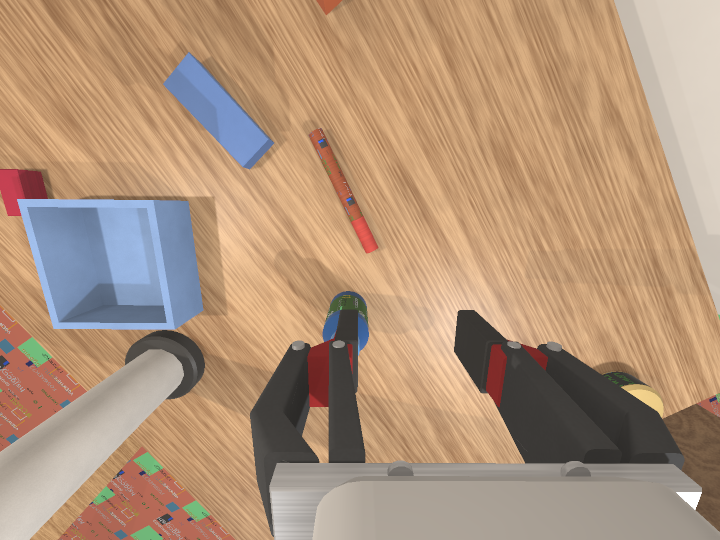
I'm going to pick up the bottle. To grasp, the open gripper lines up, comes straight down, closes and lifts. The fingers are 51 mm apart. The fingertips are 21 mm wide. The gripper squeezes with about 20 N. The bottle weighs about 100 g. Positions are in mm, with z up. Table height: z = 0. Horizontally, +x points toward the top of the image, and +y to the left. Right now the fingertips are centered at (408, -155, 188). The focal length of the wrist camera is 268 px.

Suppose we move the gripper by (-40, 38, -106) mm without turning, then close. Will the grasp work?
No

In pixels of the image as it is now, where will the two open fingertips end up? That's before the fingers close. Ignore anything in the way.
(318, 318) and (372, 318)

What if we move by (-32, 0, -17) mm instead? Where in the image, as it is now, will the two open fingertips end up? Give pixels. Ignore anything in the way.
(358, 367) and (441, 367)

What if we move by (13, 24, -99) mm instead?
(330, 265) and (388, 266)

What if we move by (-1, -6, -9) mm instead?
(368, 325) and (459, 325)

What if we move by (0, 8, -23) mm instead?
(345, 313) and (429, 314)

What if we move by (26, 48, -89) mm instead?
(300, 253) and (362, 253)

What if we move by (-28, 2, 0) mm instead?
(354, 377) and (447, 377)

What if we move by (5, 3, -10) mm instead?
(353, 314) and (444, 315)

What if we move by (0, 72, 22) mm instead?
(195, 354) and (310, 354)
